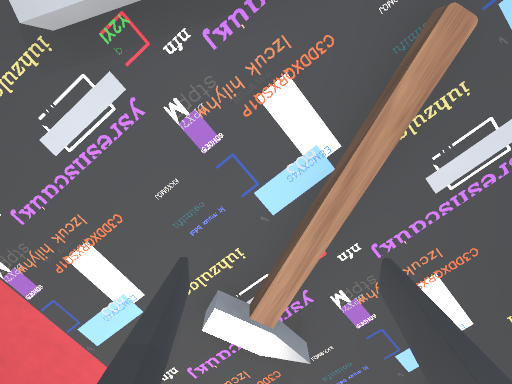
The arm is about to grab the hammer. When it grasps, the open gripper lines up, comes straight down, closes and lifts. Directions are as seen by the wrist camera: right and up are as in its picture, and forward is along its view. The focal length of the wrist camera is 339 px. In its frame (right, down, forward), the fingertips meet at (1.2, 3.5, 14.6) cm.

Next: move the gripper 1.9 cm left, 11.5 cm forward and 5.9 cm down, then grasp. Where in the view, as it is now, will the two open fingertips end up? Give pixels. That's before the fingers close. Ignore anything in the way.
(193, 314) and (300, 314)

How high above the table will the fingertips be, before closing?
0.7 cm

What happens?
It's held firmly, and lifts cleanly.
